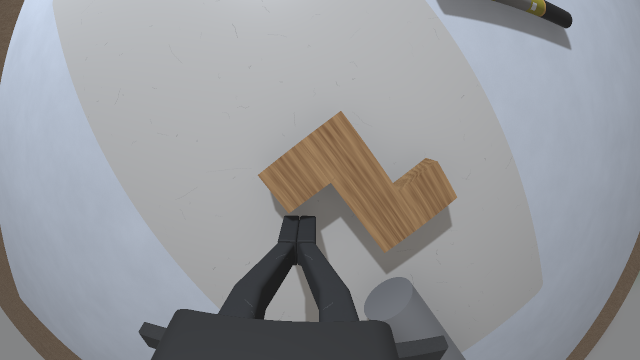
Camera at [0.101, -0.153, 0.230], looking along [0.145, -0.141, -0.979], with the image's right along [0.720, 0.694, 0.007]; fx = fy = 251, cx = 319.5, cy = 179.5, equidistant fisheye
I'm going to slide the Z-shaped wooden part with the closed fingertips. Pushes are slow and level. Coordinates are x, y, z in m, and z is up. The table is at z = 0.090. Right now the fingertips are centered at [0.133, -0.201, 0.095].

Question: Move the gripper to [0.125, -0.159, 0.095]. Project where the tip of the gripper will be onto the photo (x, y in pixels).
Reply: [342, 166]

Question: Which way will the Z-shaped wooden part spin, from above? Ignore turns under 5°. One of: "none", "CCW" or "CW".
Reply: CW
